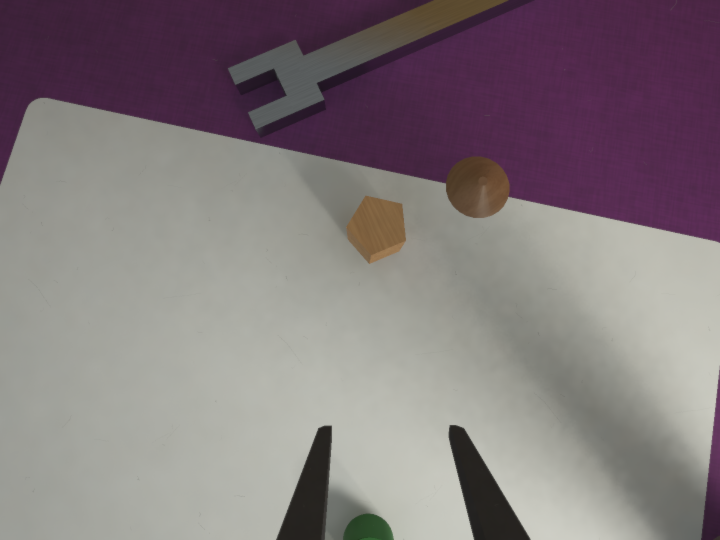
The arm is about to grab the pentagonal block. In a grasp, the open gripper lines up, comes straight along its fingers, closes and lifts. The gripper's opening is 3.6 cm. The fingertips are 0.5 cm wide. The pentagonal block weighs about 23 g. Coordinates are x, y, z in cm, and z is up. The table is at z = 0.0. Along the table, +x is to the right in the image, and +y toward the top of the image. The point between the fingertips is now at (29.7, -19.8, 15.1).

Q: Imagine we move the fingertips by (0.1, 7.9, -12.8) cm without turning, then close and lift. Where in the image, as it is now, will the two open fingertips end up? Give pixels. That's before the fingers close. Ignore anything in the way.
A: (347, 249) and (401, 249)

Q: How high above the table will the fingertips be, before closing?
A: 2.3 cm

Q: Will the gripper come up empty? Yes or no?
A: Yes

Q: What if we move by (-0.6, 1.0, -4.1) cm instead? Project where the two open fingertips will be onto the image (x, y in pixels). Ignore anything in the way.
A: (324, 376) and (411, 376)

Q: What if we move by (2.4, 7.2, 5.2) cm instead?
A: (440, 126) and (622, 126)

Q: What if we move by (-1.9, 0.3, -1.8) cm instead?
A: (283, 405) and (384, 405)
